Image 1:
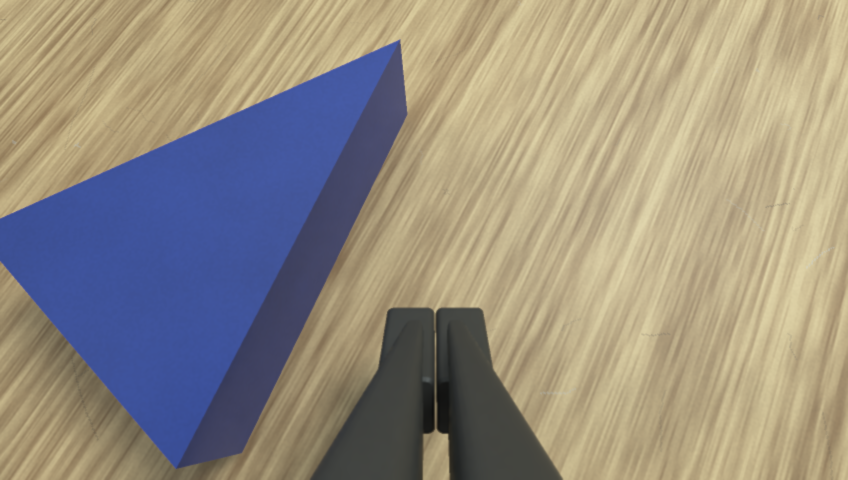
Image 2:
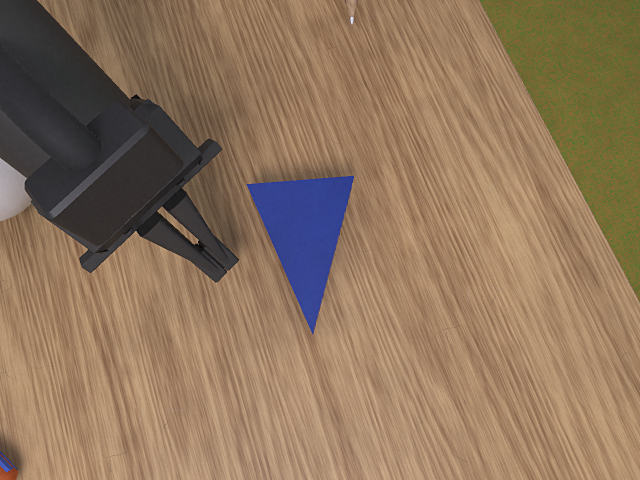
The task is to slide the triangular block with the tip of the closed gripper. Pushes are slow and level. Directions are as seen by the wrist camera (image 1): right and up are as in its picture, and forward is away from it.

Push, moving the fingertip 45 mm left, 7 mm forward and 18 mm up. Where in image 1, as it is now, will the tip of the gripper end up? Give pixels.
(227, 244)

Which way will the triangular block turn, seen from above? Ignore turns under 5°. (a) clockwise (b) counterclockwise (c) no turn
c

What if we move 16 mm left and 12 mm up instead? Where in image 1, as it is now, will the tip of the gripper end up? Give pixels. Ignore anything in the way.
(357, 273)
